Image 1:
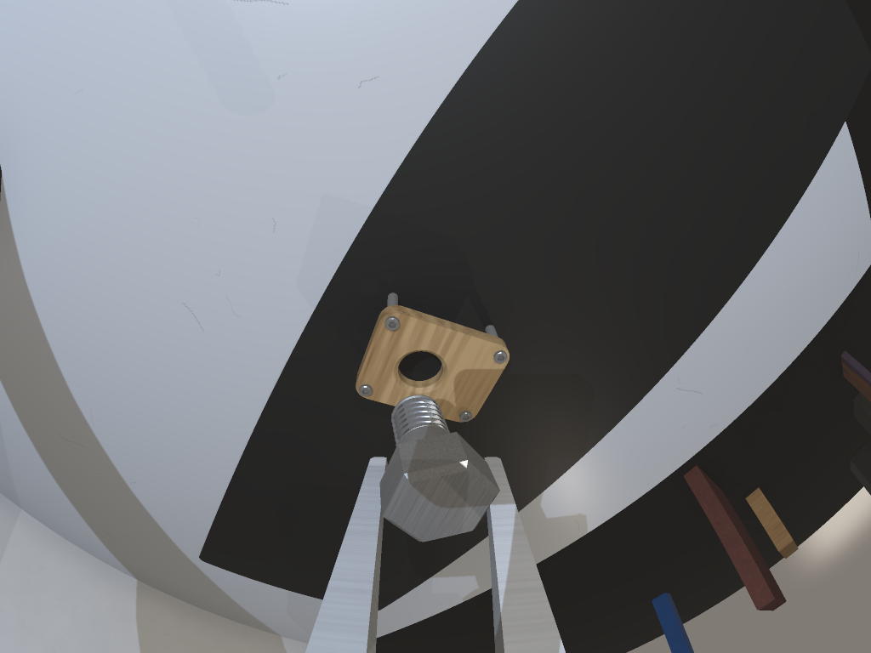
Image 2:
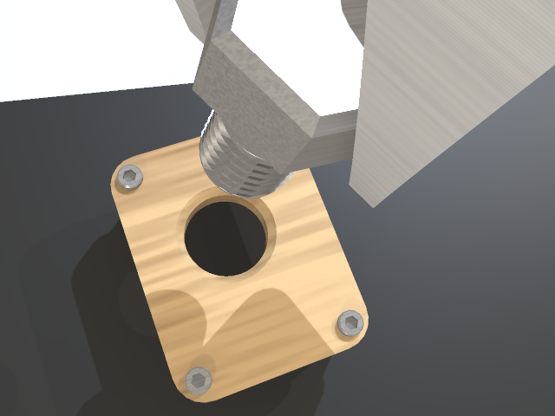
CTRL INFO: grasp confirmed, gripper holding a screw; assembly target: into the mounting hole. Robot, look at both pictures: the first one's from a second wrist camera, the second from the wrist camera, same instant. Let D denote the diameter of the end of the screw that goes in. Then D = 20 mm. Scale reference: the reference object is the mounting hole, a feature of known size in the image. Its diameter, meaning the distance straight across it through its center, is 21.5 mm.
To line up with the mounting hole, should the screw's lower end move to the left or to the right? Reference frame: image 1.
right
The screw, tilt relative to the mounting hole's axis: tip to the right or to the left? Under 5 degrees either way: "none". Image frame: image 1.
left
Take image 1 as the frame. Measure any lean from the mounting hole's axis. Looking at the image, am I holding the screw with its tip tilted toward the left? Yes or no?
Yes
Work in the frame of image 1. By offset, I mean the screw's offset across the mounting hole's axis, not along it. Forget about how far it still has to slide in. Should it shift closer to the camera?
No
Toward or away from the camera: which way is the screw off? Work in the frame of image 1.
Toward the camera
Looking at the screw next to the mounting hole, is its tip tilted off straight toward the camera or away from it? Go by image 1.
Its tip is tilted off away from the camera.
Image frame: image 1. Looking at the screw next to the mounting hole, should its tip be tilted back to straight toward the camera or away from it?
Its tip should be tilted back toward the camera.
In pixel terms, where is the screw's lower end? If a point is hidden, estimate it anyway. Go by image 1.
x=416, y=414
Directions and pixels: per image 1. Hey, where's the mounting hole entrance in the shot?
x=420, y=372
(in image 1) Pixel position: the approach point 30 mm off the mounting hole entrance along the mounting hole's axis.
x=424, y=415
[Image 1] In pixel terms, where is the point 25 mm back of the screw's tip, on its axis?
x=427, y=454
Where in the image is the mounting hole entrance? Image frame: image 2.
x=226, y=232
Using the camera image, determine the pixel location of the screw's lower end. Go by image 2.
x=245, y=154
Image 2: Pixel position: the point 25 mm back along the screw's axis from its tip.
x=281, y=100
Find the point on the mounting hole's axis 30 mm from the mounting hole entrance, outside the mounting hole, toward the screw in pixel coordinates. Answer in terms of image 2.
x=232, y=195
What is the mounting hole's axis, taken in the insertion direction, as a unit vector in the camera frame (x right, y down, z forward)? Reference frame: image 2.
[-0.11, 0.29, 0.95]
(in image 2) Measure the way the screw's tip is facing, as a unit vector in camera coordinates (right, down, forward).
[-0.29, 0.30, 0.91]
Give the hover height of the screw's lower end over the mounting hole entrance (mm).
36
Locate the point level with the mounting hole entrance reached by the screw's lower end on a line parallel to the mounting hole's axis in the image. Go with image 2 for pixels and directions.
x=235, y=207
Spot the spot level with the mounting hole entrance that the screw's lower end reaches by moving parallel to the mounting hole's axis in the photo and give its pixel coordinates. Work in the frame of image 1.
x=412, y=362
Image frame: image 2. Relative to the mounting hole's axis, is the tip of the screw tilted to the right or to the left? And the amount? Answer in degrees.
10.2 degrees left
